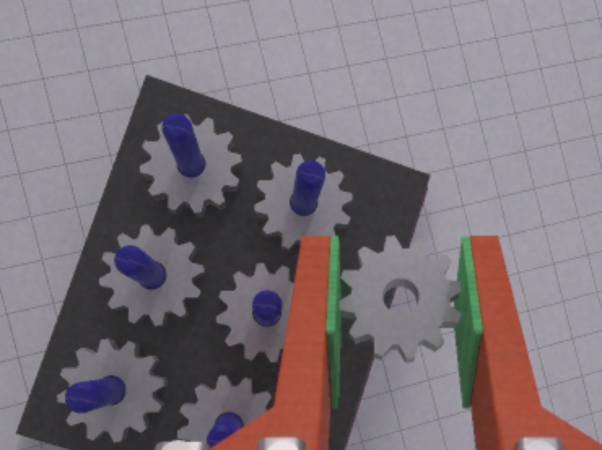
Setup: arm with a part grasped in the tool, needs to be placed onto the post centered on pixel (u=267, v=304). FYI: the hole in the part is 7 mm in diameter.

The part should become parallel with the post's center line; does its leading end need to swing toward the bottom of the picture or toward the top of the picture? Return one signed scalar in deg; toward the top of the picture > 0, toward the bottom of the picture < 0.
+7.9
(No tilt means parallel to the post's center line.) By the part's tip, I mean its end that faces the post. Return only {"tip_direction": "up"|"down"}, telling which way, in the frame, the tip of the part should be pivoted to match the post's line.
{"tip_direction": "up"}
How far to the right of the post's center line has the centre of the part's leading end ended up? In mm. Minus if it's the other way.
+26.4
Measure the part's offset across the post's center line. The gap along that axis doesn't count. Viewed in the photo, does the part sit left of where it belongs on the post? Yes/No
No
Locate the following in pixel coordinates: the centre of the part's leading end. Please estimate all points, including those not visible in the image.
(399, 303)
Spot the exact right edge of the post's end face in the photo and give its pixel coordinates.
(277, 304)
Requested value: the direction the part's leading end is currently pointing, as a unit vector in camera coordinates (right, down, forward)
[0.00, 0.20, 0.98]
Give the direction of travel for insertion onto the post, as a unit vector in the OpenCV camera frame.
[-0.13, 0.07, 0.99]
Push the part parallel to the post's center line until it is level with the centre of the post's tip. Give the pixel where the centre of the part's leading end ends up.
(395, 305)
